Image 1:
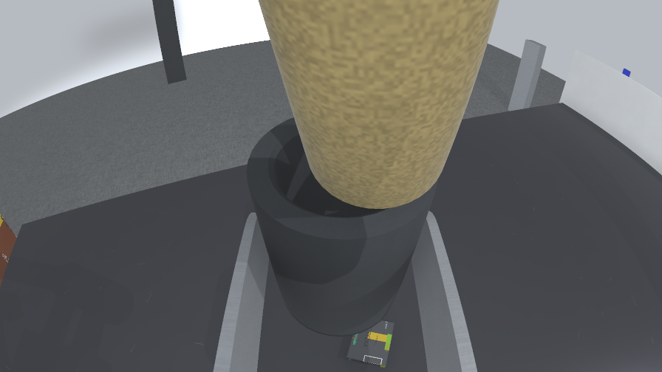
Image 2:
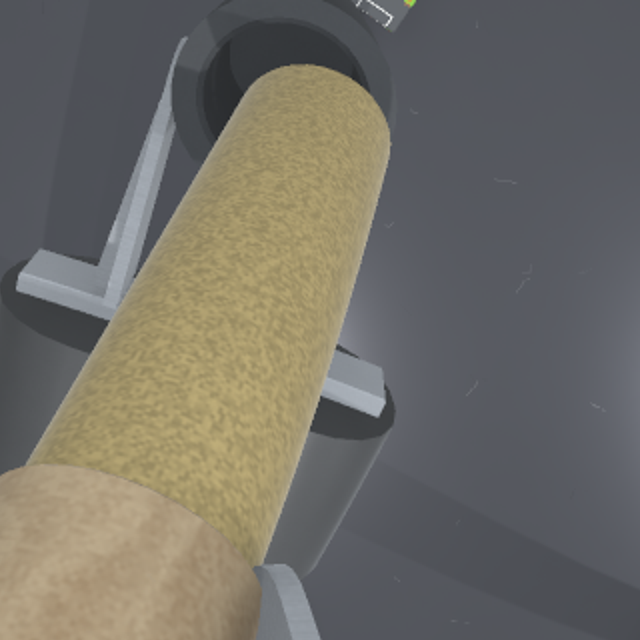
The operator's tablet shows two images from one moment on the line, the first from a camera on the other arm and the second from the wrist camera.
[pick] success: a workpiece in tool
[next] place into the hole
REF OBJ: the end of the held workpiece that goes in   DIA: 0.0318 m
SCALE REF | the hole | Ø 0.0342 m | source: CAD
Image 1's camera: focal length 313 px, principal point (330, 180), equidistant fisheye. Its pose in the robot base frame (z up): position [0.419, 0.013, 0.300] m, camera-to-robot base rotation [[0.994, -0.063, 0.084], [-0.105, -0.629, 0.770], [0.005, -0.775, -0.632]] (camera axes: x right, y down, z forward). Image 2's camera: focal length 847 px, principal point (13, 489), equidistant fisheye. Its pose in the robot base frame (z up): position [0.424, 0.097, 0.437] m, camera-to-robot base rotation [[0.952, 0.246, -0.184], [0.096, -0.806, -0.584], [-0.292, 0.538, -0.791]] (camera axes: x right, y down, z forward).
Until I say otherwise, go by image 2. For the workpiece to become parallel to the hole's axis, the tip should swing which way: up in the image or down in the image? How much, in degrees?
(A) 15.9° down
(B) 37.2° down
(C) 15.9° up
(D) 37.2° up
A
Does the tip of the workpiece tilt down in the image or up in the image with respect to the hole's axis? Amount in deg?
Up, 15.9°
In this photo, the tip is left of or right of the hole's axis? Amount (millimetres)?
Right, 6.8 mm
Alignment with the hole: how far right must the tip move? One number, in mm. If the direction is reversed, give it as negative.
-6.8
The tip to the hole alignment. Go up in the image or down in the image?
Up
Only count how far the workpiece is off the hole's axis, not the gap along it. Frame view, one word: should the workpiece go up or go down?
up
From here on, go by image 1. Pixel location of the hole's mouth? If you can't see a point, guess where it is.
(342, 159)
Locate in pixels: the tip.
(376, 143)
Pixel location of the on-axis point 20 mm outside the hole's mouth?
(344, 86)
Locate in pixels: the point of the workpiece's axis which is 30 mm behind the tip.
(378, 32)
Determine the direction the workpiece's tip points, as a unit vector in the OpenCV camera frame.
[0.11, 0.47, 0.88]
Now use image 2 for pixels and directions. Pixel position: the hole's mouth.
(283, 103)
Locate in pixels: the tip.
(312, 135)
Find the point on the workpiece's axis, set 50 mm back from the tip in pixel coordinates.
(250, 282)
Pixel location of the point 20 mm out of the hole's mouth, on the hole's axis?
(279, 124)
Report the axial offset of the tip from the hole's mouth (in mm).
7.2 mm
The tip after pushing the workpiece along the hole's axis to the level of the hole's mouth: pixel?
(313, 127)
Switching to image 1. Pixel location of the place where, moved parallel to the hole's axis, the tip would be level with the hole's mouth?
(373, 167)
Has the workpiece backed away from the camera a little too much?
No
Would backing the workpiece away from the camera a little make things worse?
No
